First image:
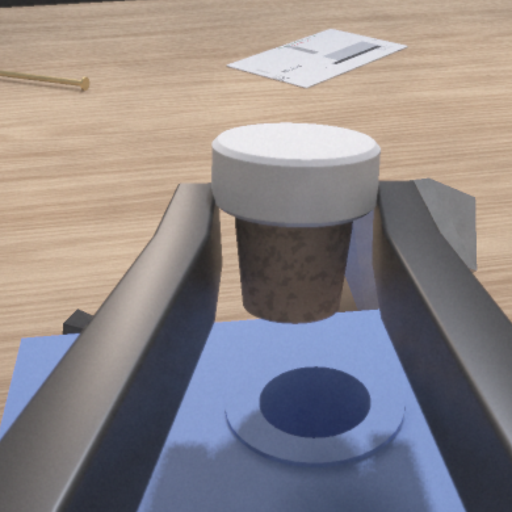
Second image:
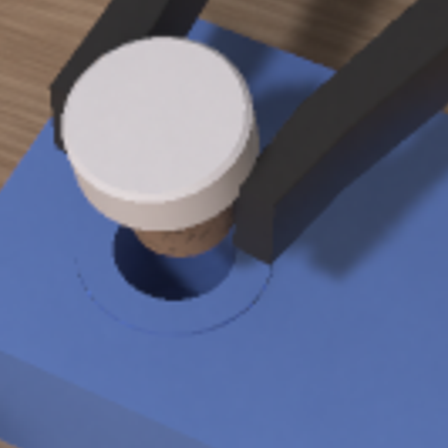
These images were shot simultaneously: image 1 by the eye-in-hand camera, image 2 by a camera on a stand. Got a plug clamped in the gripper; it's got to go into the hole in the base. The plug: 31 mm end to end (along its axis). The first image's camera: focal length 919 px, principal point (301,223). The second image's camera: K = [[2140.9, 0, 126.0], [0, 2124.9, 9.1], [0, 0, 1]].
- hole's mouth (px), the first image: (314,400)
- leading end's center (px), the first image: (291,303)
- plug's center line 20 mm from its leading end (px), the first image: (294,201)
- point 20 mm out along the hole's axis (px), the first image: (314,314)
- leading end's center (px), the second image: (183,208)
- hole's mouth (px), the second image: (174,247)
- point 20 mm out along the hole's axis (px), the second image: (173,182)
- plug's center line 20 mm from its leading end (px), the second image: (166,150)
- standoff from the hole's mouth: 20.1 mm
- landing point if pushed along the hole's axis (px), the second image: (184,273)
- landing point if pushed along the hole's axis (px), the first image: (292,389)
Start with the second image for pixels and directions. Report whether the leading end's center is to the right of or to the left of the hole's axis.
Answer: right
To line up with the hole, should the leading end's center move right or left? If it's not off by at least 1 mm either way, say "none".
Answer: left
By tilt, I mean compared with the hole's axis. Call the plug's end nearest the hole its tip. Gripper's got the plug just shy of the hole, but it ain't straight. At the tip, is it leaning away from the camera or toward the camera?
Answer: Away
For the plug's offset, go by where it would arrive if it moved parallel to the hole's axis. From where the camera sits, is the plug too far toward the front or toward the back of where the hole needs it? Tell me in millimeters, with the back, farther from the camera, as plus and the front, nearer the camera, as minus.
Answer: -5.3 mm
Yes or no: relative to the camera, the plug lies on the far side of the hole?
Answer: No
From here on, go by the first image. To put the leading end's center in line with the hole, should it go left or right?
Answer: right
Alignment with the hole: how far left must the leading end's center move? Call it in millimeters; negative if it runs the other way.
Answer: -4.3
